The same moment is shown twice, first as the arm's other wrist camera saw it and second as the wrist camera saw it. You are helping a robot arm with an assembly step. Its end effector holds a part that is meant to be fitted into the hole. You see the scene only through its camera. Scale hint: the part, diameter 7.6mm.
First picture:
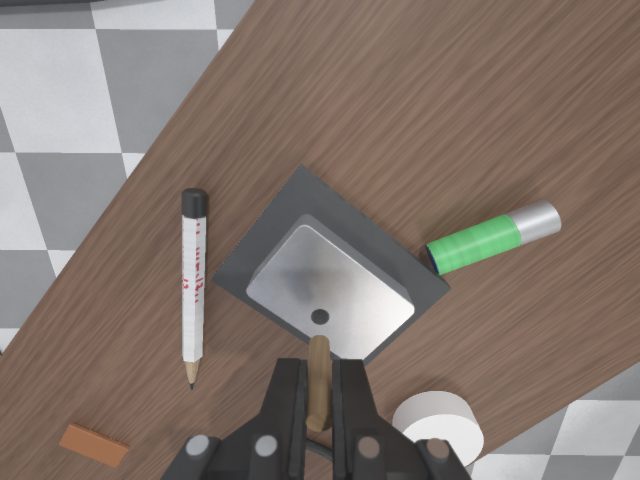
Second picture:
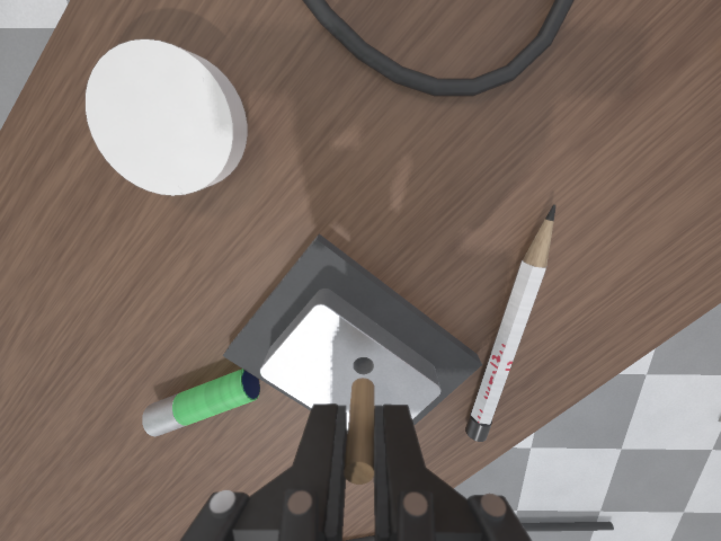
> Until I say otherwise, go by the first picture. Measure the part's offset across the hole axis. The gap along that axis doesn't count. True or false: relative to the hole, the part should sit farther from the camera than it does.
False
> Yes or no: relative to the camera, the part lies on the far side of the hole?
Yes
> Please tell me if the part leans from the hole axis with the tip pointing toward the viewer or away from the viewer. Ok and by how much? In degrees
1.0° toward
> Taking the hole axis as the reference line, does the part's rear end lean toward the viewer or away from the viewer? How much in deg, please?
1.0° away
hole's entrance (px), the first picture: (320, 317)
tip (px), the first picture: (319, 342)
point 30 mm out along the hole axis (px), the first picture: (318, 372)
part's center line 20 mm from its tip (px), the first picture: (319, 386)
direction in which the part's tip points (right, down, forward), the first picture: [-0.01, -0.37, 0.93]
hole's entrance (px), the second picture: (363, 365)
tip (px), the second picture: (363, 387)
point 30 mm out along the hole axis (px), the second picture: (362, 430)
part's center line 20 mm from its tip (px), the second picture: (360, 434)
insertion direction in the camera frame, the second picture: [0.01, -0.35, 0.94]
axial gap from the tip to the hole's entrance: 13.7 mm
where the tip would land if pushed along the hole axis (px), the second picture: (363, 362)
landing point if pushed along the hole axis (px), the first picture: (320, 320)
